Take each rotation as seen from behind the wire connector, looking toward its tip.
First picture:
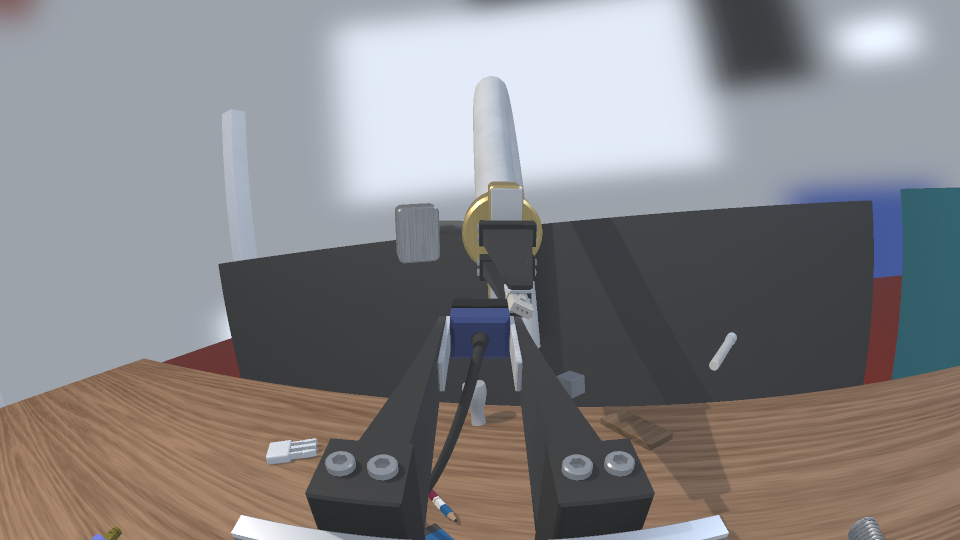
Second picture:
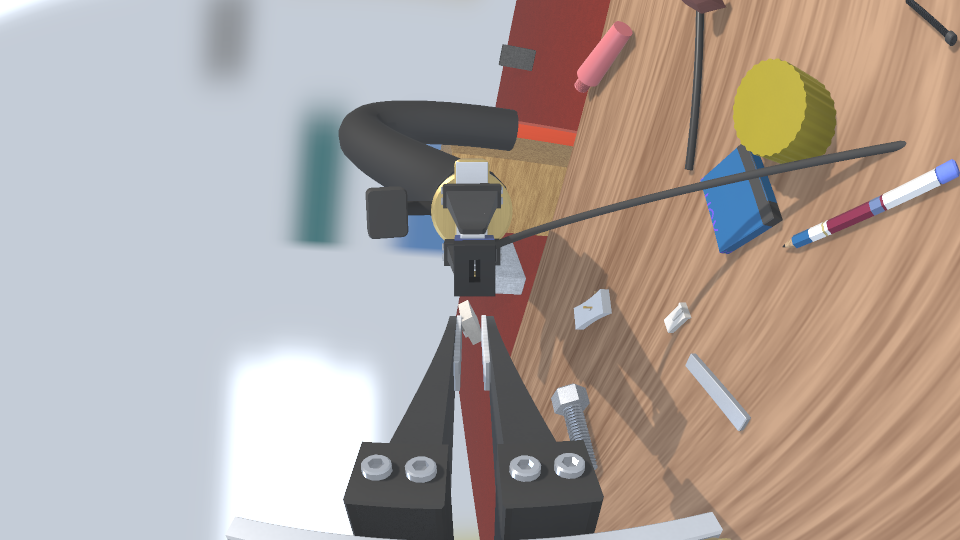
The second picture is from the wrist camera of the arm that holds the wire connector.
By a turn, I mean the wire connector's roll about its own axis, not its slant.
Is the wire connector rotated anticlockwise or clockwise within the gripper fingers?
Anticlockwise
